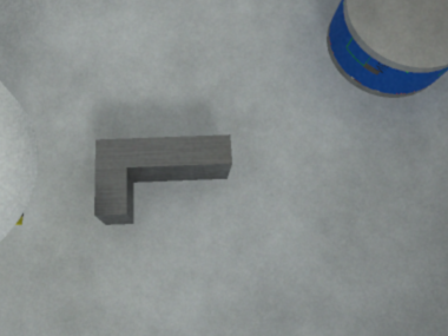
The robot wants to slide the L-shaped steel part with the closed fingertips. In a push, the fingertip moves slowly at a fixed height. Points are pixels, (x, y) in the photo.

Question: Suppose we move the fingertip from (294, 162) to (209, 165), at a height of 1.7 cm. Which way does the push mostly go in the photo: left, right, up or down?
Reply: left

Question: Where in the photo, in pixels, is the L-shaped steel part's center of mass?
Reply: (152, 169)

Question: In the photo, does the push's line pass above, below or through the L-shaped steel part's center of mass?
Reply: Through it

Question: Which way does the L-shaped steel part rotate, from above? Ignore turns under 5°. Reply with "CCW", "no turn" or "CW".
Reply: no turn
